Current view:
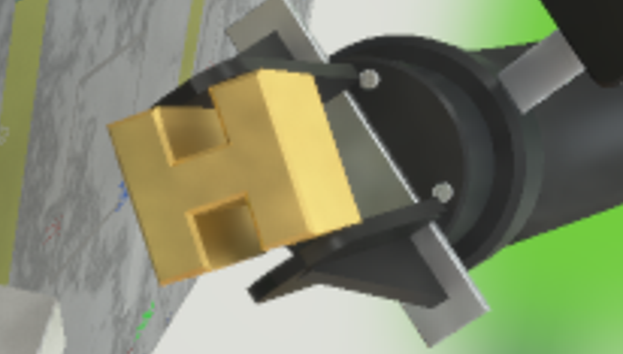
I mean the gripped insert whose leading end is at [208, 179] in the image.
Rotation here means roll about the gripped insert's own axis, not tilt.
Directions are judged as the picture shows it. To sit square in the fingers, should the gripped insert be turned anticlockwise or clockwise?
anticlockwise
